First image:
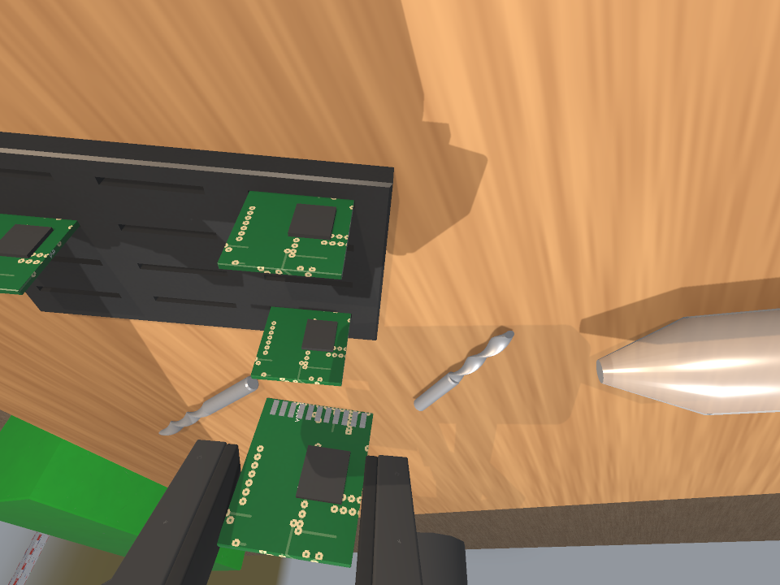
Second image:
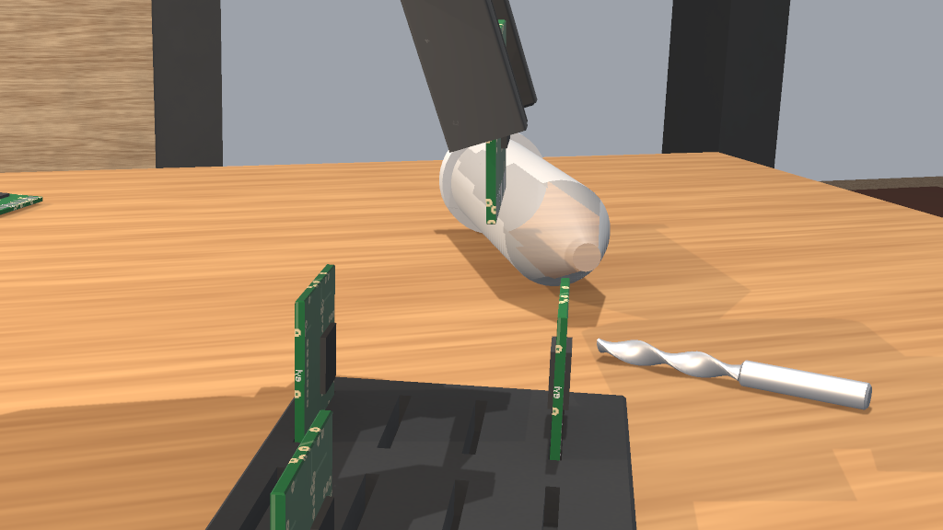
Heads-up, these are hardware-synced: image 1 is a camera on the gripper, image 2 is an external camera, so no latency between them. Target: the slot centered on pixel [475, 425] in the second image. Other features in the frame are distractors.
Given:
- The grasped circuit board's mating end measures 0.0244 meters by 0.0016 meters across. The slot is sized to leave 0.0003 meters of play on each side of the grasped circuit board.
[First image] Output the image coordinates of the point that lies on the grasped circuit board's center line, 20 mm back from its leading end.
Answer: (297, 498)

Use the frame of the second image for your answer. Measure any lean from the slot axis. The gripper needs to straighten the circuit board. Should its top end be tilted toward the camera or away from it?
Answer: away

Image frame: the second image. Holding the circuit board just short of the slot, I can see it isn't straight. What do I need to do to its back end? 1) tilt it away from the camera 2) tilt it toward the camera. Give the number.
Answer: 1

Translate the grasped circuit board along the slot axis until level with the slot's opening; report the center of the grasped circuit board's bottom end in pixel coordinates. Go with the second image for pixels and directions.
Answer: (488, 408)

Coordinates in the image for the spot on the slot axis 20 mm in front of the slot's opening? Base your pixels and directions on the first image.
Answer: (295, 338)

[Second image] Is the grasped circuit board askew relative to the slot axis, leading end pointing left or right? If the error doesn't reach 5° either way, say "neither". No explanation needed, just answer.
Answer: neither

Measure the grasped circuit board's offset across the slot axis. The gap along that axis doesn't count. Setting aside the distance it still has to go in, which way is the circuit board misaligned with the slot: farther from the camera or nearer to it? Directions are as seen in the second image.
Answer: Farther

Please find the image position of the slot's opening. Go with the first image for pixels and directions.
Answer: (308, 281)

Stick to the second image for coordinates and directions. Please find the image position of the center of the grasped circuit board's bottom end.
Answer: (496, 205)

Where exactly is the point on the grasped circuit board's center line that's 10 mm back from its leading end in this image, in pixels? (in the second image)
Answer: (496, 148)

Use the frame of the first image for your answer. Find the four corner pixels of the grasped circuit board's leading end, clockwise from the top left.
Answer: (267, 397), (373, 412), (373, 416), (267, 400)

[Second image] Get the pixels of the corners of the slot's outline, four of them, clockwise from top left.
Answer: (475, 400), (487, 401), (475, 454), (461, 453)

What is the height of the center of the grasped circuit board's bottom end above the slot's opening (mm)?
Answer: 37.0

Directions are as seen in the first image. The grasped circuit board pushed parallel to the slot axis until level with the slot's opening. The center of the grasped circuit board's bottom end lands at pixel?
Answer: (339, 287)

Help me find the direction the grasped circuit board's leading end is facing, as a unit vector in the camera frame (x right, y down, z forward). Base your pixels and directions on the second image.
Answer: [0.01, 0.95, 0.31]

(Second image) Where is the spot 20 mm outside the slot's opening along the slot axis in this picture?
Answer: (479, 314)

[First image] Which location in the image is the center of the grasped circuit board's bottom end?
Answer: (320, 406)

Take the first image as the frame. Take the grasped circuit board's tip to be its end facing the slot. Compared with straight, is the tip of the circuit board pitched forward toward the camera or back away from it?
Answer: The tip is pitched back away from the camera.

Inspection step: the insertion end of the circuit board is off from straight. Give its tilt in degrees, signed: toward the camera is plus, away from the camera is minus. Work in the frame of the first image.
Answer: -2°
